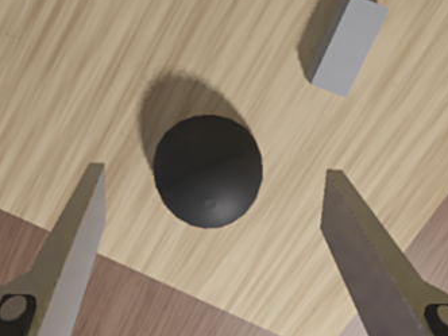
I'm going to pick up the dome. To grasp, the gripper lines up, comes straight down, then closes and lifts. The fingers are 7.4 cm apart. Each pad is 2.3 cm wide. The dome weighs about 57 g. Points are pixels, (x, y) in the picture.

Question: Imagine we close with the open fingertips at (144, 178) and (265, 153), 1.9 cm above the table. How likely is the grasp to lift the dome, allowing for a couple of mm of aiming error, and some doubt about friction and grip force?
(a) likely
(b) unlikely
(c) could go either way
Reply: c
